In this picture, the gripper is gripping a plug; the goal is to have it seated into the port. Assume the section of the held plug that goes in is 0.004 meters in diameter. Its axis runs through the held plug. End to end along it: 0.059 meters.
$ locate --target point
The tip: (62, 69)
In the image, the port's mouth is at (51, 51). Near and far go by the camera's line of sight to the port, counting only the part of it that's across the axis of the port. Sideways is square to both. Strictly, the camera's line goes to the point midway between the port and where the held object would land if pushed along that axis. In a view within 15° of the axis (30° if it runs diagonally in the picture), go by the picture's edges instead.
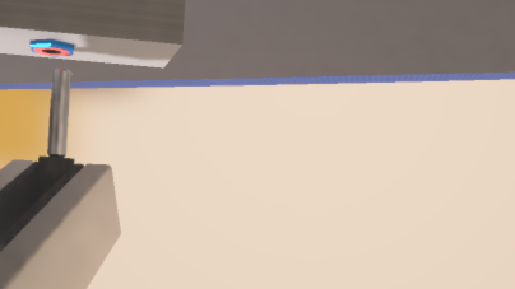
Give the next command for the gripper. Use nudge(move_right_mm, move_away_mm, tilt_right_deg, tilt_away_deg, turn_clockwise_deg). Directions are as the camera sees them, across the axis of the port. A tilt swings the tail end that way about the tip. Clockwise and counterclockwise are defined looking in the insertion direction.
nudge(-2.7, -2.8, 0, 0, 0)
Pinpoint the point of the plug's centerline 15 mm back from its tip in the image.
(57, 142)
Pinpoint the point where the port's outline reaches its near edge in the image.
(51, 49)
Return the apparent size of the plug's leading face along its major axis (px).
13
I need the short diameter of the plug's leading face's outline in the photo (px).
3
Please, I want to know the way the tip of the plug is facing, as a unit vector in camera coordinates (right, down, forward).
[0.00, -0.98, 0.21]
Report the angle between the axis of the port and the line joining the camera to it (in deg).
77.4
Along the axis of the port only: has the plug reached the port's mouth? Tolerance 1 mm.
no
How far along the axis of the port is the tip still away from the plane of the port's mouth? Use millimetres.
3.0 mm
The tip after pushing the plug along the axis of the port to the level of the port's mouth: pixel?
(63, 55)
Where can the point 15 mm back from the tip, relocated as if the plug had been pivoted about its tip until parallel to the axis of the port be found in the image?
(57, 142)
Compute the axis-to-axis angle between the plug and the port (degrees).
0.0
